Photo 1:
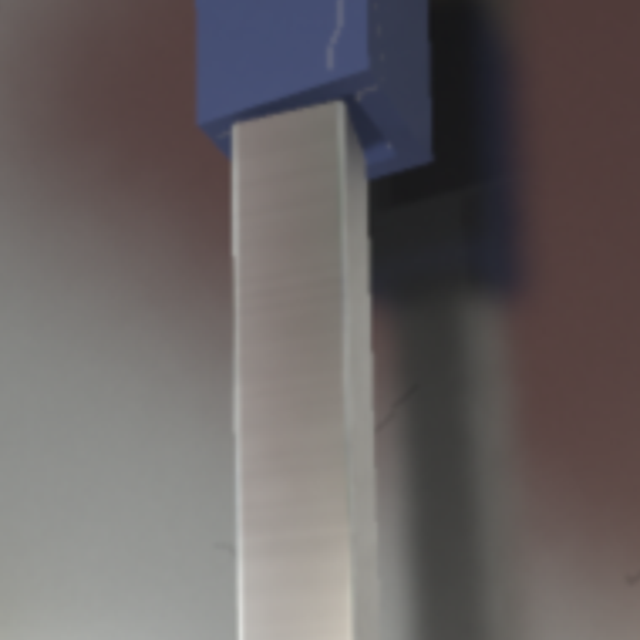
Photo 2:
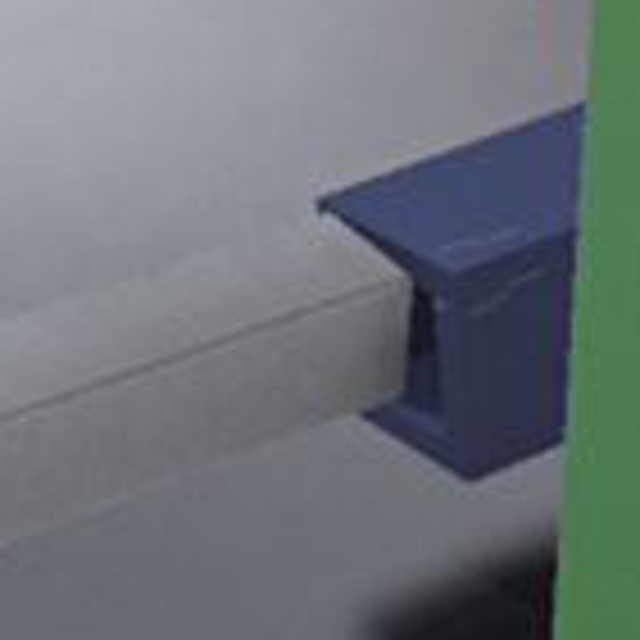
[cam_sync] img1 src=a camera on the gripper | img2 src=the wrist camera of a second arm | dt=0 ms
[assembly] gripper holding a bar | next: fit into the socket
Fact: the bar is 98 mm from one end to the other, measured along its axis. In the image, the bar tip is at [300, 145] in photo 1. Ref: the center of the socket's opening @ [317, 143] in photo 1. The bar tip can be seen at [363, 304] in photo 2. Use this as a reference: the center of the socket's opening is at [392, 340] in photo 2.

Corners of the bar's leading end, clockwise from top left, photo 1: [229, 125], [343, 99], [367, 165], [261, 187]
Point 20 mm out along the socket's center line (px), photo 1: [321, 353]
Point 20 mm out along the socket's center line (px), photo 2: [143, 438]
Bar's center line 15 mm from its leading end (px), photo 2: [178, 369]
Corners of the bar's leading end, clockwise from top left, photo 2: [324, 209], [411, 277], [402, 400], [318, 330]
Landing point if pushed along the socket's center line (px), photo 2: [386, 295]
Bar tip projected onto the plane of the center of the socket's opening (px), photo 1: [300, 126]
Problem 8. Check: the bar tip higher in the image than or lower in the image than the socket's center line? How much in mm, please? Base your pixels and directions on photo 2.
3.0 mm higher
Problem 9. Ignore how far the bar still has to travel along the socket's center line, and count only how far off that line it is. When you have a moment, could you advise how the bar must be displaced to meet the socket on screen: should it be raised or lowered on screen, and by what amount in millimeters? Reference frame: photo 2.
Lowered, 3.0 mm
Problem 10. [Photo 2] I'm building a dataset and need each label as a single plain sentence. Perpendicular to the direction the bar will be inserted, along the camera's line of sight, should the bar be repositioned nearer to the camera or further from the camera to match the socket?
It should be repositioned further from the camera.
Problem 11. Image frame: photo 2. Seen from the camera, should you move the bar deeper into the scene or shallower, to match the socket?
Deeper
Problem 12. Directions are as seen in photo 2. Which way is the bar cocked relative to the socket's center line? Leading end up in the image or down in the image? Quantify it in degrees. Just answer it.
1° down
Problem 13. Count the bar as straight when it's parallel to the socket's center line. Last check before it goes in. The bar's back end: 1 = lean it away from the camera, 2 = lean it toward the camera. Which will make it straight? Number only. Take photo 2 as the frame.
1
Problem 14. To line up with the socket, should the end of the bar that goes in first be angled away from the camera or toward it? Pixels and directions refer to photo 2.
toward
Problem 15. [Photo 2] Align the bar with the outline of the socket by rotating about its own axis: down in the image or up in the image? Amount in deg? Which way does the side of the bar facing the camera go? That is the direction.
10° up
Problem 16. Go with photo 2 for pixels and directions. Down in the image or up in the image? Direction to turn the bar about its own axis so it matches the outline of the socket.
Up
